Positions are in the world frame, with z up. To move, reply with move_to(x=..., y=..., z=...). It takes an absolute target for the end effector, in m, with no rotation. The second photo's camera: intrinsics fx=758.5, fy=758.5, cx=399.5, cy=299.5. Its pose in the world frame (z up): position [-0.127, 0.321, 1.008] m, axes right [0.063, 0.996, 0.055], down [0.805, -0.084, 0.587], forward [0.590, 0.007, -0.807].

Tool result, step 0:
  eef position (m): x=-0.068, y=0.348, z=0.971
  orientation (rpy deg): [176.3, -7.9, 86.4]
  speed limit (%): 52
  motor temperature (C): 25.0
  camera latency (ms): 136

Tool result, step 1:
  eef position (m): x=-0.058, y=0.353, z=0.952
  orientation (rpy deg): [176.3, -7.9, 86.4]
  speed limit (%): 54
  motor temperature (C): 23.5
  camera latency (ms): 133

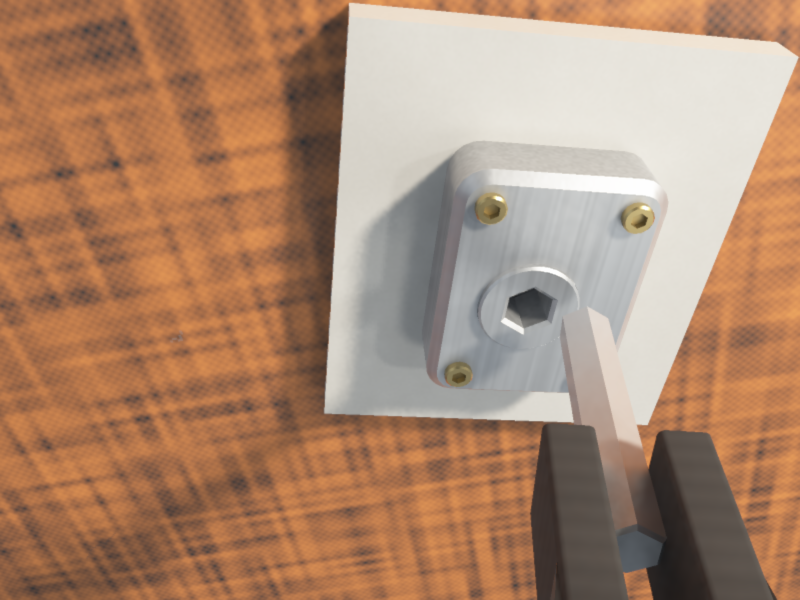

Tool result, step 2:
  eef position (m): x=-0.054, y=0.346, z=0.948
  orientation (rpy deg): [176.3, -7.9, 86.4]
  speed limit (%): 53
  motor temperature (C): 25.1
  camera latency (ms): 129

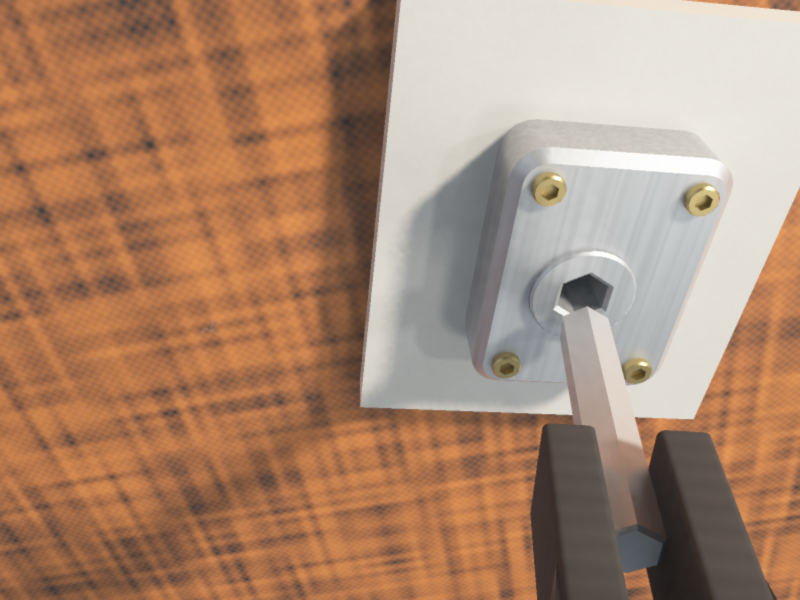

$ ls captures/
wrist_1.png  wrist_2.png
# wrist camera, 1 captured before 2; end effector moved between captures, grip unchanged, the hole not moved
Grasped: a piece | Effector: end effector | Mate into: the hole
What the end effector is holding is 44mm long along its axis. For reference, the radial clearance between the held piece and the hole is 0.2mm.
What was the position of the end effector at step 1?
x=-0.058, y=0.353, z=0.952
